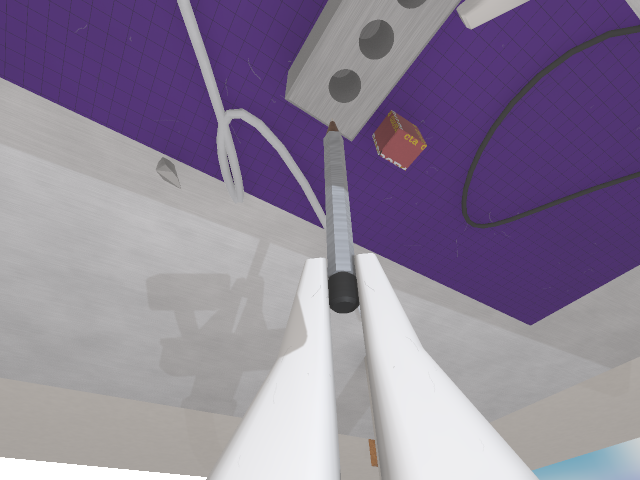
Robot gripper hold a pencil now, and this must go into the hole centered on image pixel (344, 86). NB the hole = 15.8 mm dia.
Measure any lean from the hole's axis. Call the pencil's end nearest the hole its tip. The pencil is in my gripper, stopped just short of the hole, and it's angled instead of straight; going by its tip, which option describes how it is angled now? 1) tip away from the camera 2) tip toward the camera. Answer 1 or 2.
2
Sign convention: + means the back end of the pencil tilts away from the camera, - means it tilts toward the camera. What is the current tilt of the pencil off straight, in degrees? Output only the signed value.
+6
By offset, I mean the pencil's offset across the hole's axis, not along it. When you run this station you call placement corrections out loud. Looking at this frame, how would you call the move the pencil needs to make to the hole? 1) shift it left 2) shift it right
2
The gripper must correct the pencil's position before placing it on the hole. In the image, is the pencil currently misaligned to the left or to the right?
To the left
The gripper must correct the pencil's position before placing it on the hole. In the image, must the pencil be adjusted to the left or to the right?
To the right
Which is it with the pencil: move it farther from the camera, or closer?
Move it closer to the camera, 7.7 mm.
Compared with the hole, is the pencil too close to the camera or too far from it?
Too far
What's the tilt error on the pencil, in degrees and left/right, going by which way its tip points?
2° right
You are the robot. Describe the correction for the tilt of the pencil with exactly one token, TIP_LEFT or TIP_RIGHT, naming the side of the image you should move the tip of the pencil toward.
TIP_LEFT
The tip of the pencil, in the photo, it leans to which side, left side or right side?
right
